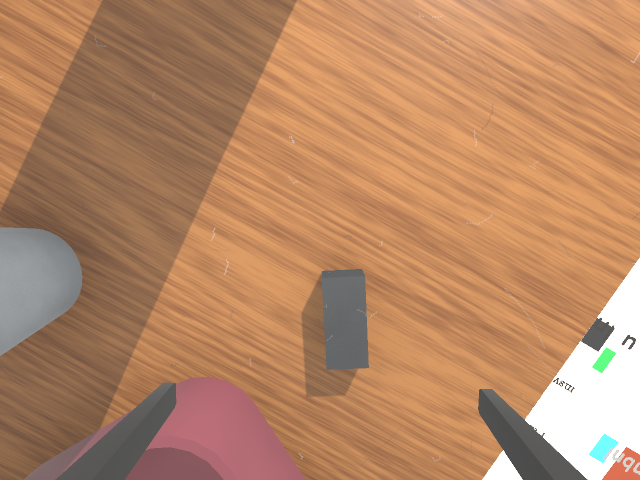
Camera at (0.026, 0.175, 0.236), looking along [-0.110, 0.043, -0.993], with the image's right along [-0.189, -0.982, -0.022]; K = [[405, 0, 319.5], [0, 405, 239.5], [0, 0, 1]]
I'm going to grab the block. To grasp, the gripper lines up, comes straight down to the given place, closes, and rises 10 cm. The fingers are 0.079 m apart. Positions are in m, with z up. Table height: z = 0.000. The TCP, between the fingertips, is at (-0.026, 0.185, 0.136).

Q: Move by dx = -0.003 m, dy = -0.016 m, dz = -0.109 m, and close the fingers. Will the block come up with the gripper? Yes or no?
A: No

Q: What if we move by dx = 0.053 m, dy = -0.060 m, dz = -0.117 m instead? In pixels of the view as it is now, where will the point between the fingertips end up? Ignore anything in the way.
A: (421, 172)

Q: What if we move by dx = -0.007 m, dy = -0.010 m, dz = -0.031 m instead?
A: (361, 364)

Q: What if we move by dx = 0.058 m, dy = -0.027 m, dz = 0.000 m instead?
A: (388, 154)

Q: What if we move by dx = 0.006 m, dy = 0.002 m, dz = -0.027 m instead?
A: (317, 339)
